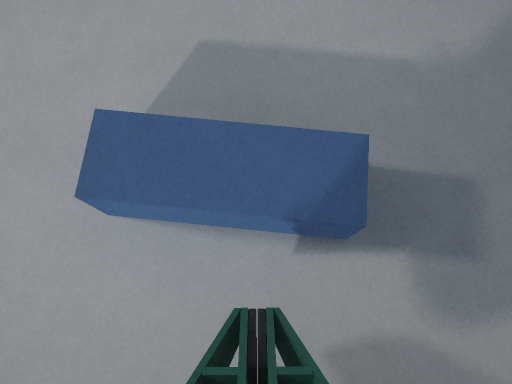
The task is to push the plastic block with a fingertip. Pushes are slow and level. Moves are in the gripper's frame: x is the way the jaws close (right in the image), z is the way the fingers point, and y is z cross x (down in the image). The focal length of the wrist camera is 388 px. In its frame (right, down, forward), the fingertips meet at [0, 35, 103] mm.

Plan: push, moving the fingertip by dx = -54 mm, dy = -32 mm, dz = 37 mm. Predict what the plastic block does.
It slides, and turns clockwise by about 20° (seen from above).
